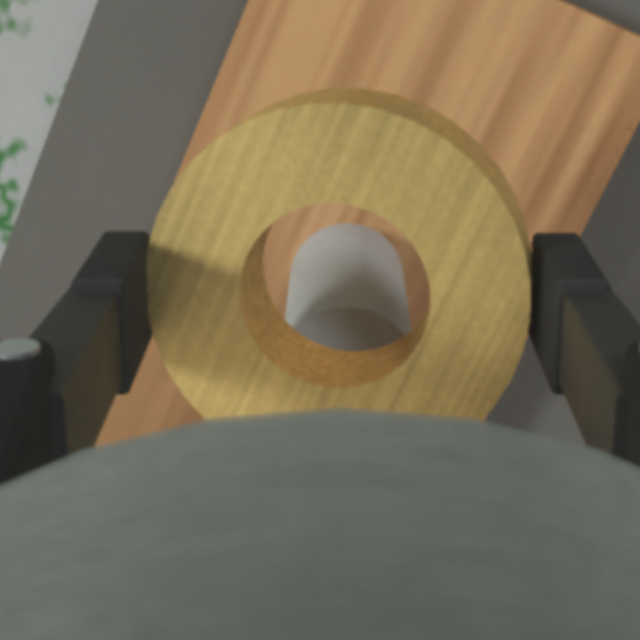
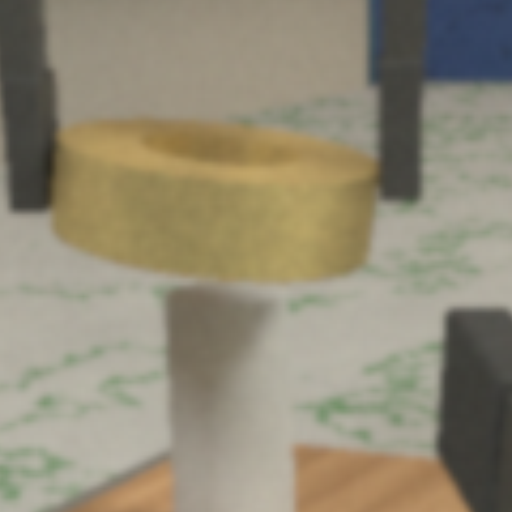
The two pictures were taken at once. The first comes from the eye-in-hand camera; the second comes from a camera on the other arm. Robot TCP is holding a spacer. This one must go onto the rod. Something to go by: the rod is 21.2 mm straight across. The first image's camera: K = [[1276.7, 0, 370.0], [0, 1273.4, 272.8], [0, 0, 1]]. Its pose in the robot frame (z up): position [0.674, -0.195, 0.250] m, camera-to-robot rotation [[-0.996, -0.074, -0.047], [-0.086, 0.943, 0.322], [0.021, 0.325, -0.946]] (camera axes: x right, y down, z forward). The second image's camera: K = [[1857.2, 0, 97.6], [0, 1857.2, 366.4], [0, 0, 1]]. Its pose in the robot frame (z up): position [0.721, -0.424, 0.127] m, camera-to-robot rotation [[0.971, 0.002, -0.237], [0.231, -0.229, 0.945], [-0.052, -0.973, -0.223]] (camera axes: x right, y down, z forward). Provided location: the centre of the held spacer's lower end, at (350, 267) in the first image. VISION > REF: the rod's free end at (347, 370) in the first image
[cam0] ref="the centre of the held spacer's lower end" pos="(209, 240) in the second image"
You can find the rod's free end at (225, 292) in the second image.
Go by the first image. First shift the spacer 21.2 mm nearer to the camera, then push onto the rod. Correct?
No. That move goes the wrong way. Swing the spacer's rear end 8.5 degrees to the right and 3.2 degrees further from the camera, pivoting on its leading end. Shift the spacer 21.2 mm further from the camera. Then guide it straight on.

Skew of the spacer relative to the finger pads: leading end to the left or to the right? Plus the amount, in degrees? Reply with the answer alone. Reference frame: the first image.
8.6 degrees right
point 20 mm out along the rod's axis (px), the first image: (348, 427)
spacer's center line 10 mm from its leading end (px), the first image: (339, 287)
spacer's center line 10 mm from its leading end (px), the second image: (215, 178)
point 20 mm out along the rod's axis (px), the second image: (221, 175)
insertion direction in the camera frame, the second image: [0.05, 0.97, 0.22]
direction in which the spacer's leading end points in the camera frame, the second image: [-0.09, 0.95, 0.30]
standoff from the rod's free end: 12.4 mm
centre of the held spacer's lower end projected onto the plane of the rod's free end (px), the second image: (212, 317)
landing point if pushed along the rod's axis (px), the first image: (350, 240)

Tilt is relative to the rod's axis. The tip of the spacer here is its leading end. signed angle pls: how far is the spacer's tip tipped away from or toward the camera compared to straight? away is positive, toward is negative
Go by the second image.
+4.0°
